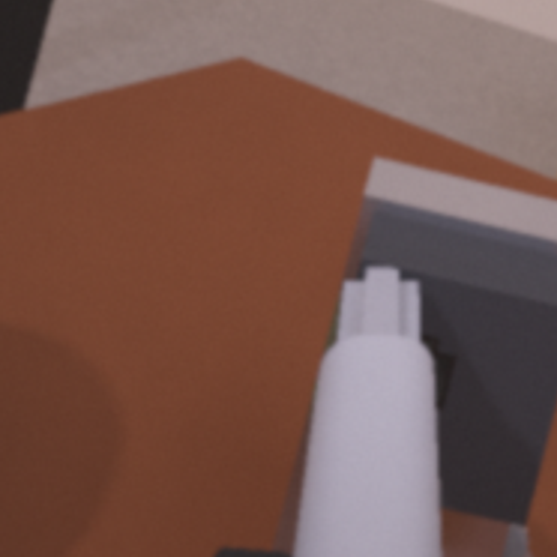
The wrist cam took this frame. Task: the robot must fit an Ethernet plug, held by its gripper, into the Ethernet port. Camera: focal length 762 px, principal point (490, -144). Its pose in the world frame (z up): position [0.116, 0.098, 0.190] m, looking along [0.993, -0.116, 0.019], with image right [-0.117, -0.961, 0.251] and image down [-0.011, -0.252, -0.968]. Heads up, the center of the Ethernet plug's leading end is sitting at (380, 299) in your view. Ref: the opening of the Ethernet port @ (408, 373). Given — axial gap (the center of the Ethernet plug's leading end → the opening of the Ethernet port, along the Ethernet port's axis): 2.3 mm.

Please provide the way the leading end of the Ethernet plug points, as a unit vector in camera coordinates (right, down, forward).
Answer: [-0.11, -0.14, 0.98]
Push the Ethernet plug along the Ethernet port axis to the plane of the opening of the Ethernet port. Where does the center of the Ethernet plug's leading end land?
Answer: (381, 291)
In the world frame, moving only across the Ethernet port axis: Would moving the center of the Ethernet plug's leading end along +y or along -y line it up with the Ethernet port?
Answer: -y
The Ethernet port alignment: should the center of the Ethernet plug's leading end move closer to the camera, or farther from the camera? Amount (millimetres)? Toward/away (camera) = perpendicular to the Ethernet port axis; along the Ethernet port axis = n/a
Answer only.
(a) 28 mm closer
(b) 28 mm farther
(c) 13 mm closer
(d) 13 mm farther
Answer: d
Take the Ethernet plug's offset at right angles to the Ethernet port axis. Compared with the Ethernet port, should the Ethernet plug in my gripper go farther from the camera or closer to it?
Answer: It should go farther from the camera.
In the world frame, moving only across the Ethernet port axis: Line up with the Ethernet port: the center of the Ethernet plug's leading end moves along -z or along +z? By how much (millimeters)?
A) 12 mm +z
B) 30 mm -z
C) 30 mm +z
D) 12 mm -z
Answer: D
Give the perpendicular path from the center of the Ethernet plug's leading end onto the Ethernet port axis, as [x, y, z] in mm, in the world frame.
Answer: [-0.6, -7.6, -11.9]
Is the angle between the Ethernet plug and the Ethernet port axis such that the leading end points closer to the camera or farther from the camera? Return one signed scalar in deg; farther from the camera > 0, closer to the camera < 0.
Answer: -8
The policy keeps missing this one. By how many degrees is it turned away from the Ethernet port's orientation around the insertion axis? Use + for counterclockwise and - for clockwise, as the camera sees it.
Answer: 10°
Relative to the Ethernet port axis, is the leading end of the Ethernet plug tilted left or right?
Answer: left
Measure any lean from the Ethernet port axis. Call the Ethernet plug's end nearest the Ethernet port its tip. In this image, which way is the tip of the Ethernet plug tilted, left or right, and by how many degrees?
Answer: Left, 5 degrees
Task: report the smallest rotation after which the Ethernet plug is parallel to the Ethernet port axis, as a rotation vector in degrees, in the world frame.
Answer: [1, 8, -6]
